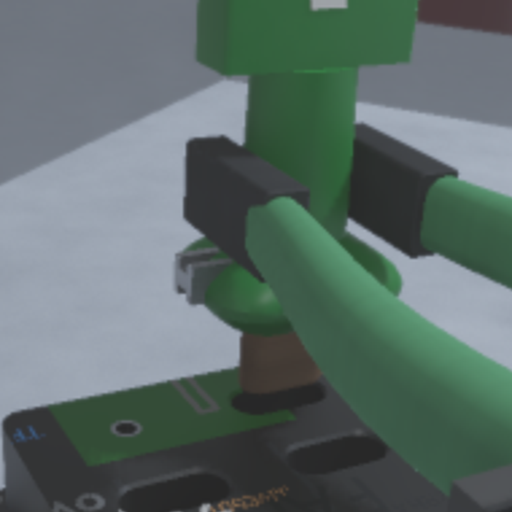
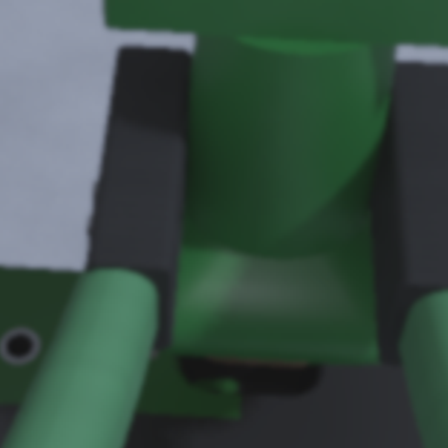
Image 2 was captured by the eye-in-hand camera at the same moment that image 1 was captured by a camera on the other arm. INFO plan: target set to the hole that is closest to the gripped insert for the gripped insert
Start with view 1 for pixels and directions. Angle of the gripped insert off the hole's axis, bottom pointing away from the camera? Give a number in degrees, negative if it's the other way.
0

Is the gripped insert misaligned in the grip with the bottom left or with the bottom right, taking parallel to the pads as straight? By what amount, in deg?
0 deg

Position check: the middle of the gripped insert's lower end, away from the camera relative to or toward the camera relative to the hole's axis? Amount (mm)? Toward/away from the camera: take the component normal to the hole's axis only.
2.1 mm away

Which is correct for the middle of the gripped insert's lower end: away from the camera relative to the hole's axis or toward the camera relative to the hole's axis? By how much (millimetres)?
2.1 mm away
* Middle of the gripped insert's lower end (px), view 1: (279, 380)
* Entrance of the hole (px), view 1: (278, 395)
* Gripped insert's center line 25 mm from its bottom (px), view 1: (288, 274)
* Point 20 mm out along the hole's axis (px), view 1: (285, 311)
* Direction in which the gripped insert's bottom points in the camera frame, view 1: [-0.05, 0.88, 0.47]
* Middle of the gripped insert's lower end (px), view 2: (258, 342)
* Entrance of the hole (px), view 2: (249, 360)
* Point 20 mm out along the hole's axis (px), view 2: (257, 286)
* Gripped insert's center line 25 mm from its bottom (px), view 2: (270, 244)
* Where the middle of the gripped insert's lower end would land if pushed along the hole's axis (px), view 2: (257, 351)
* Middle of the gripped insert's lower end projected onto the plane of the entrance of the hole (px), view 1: (278, 390)
